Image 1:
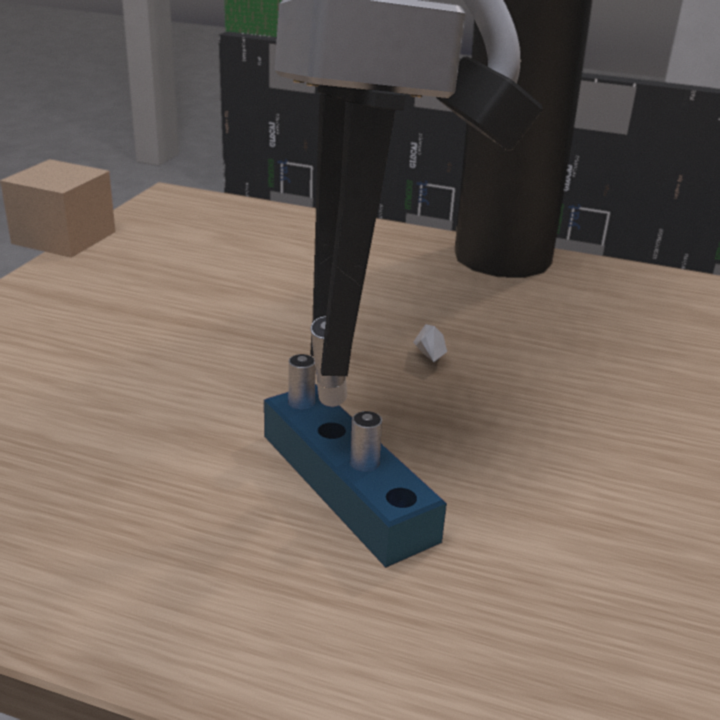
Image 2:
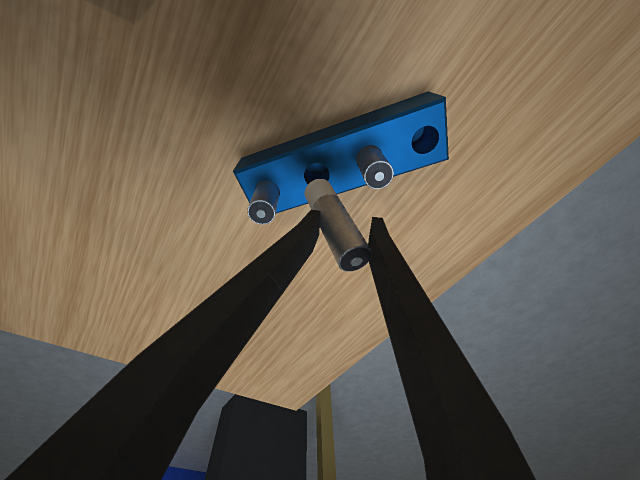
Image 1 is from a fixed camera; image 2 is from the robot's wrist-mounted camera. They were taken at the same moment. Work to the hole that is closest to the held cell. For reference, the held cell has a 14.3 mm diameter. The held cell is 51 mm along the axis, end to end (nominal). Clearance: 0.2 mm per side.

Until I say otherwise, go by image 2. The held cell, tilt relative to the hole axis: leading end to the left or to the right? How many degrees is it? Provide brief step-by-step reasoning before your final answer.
Leading end at (317, 190)
50 mm back along its center line: (355, 259)
If it were straight, that would be at (321, 247)
The difference has a component of 34.5 px to the right
At about 2.65 px/mm, that's 34.5 / 2.65 = 13.0 mm
Its rear end leans asin(13.0 / 50) = 15° that way, so its leading end points to the left
Final answer: left, 15 degrees
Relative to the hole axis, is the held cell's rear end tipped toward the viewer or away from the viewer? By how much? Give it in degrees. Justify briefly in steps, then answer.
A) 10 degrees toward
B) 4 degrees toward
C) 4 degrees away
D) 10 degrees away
Leading end at (317, 190)
50 mm back along its center line: (355, 259)
If it were straight, that would be at (321, 247)
The difference has a component of 19.0 px away from the viewer
At about 2.12 px/mm, that's 19.0 / 2.12 = 9.0 mm
Its rear end leans asin(9.0 / 50) = 10° that way, so its leading end points toward the viewer
Final answer: D
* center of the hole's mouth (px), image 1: (331, 430)
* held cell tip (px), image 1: (333, 395)
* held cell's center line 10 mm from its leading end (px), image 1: (331, 382)
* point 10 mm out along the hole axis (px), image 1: (332, 414)
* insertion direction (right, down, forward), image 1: [-0.04, 0.86, 0.51]
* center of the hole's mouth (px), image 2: (316, 175)
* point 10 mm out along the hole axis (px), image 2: (317, 182)
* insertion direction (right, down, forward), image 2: [-0.03, -0.58, 0.81]
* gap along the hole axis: 21.4 mm
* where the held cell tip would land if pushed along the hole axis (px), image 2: (316, 175)
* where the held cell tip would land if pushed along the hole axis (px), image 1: (332, 430)
